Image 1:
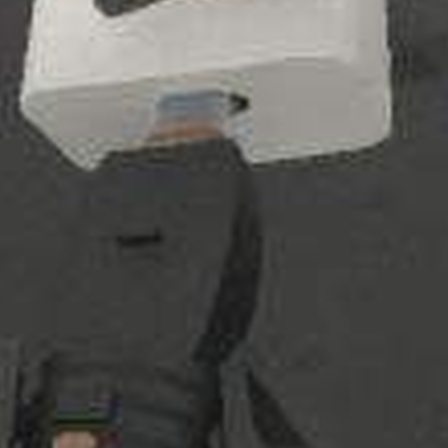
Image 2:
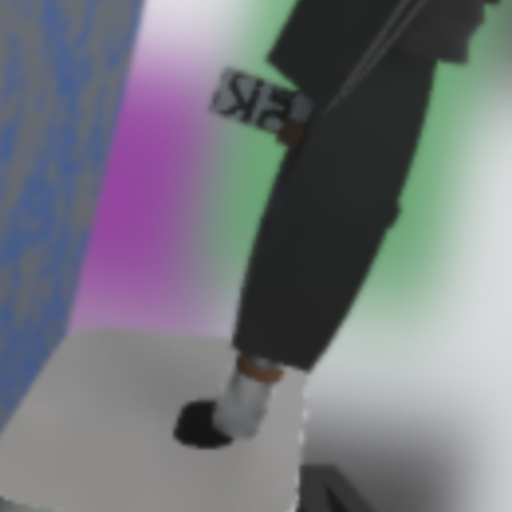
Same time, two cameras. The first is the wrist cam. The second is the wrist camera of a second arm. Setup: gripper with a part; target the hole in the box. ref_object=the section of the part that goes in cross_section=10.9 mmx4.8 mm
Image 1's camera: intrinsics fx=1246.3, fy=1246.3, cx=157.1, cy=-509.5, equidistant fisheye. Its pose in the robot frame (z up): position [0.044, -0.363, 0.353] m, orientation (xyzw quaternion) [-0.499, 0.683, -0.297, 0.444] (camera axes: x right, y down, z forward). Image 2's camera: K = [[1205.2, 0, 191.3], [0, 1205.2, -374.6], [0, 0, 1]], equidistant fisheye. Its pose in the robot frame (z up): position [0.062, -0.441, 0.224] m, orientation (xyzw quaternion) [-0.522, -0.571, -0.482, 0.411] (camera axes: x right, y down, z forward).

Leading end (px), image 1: (194, 103)
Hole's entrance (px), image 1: (206, 106)
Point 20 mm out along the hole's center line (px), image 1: (199, 239)
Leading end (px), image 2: (234, 416)
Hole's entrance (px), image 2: (207, 423)
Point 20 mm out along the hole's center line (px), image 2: (218, 253)
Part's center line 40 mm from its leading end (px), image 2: (374, 80)
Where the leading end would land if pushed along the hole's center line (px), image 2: (234, 423)
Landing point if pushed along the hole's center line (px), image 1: (195, 98)
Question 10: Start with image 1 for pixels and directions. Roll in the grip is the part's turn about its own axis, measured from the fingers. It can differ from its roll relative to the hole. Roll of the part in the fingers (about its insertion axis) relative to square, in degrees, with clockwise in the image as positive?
-23°
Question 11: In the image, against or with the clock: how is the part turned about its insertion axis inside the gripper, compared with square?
against the clock
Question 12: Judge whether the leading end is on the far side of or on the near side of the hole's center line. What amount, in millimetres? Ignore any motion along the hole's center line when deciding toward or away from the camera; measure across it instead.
Near side, 2 mm
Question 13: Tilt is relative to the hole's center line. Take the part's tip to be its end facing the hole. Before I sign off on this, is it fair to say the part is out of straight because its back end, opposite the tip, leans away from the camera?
No
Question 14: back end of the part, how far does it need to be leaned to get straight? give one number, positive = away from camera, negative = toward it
+16°
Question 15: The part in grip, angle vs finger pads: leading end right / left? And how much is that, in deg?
Right, 11 degrees
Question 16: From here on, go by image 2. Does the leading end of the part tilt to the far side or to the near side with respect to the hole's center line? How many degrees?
Far side, 1 degree
